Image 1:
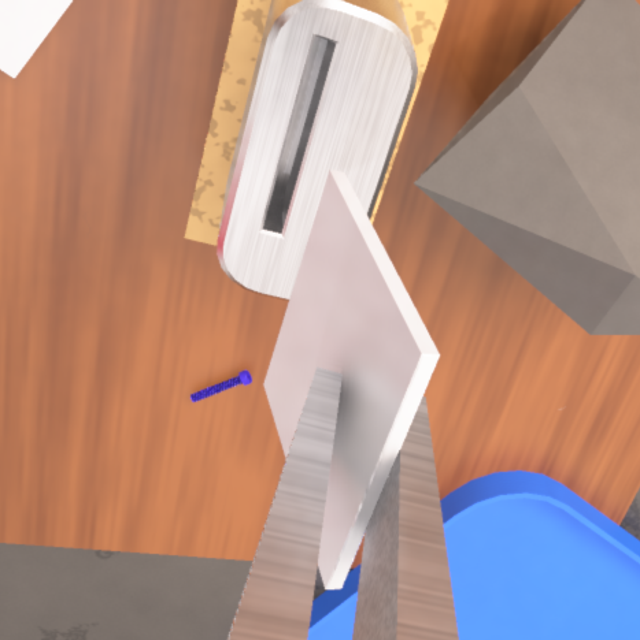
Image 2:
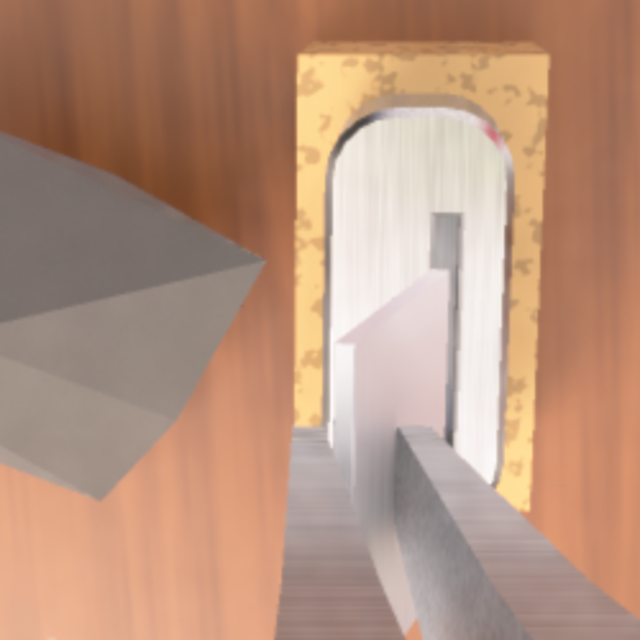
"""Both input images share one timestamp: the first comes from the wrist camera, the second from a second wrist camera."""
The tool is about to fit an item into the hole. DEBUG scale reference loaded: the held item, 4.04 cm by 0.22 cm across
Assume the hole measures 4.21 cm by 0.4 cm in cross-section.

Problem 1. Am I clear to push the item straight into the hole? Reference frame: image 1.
Not yet. Swing the item's back end 13° to the left and 3° nearer to the camera, pivoting on its leading end. Shift the item 1.0 mm to the left and 2.2 mm nearer to the camera. Then guide it straight in.
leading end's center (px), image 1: [301, 284]
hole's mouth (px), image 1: [297, 142]
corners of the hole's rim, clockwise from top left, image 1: [315, 37], [336, 44], [281, 235], [262, 230]
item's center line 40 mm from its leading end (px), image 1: [370, 462]
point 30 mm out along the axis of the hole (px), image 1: [295, 211]
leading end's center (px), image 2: [436, 428]
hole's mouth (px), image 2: [443, 351]
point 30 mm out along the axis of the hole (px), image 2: [445, 401]
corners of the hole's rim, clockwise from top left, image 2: [434, 216], [460, 216], [452, 482], [426, 481]
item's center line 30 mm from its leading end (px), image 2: [375, 497]
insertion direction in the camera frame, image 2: [0.14, -0.23, 0.96]
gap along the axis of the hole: 50.4 mm
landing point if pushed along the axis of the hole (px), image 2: [433, 339]
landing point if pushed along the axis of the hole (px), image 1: [302, 153]
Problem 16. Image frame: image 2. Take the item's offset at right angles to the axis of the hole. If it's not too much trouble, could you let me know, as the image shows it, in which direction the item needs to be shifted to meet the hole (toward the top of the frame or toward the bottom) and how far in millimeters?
Toward the bottom of the frame, 1.9 mm
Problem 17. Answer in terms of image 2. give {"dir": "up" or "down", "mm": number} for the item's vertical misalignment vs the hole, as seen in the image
{"dir": "up", "mm": 1.9}
